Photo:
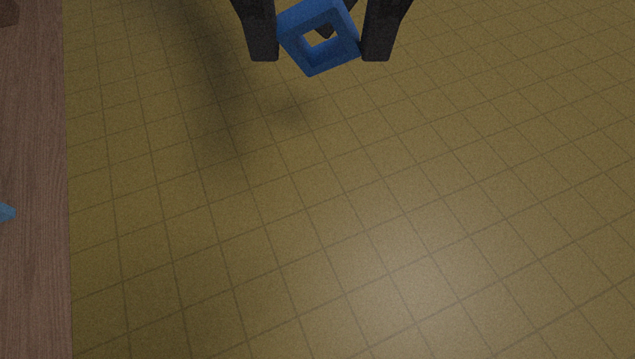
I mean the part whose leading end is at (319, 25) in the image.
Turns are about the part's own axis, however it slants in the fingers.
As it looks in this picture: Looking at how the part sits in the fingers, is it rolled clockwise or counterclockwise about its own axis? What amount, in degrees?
29° counterclockwise
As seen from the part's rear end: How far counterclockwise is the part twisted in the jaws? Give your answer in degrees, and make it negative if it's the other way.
29
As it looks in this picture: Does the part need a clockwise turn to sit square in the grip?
Yes
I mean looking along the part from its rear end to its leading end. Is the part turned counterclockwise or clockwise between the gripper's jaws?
Counterclockwise
